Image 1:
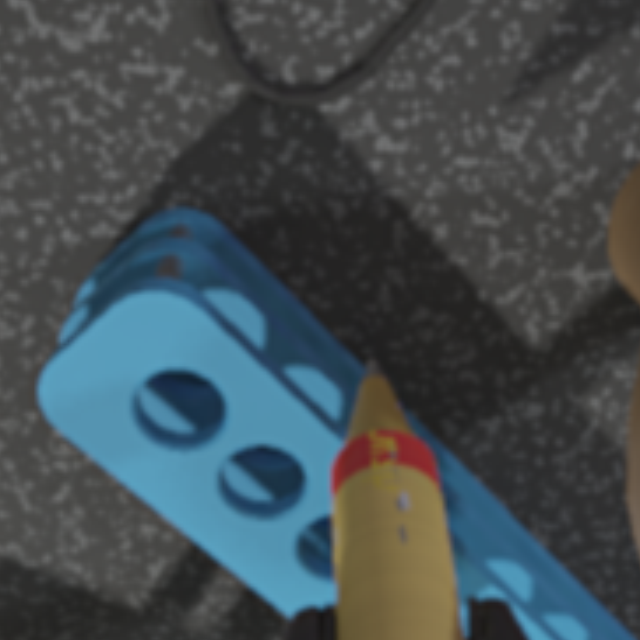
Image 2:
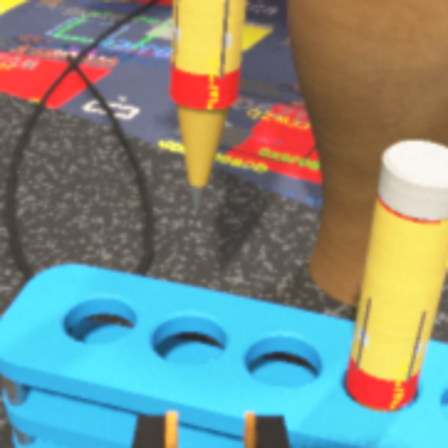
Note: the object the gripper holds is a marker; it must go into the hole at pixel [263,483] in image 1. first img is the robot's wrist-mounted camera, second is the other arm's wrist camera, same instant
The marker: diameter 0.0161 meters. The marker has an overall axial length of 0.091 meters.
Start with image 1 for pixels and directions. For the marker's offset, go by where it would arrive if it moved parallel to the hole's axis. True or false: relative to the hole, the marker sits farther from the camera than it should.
False
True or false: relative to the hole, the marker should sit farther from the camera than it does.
True
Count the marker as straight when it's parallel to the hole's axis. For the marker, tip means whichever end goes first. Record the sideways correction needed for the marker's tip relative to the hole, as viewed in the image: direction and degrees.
Right, 2°
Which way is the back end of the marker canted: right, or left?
It's canted right.
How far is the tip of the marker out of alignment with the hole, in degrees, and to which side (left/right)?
2 degrees, left
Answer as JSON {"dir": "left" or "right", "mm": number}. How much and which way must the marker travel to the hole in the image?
{"dir": "left", "mm": 19.3}
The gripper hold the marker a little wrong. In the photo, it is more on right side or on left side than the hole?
Right side
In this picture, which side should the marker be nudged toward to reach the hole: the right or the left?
It should be nudged toward the left.
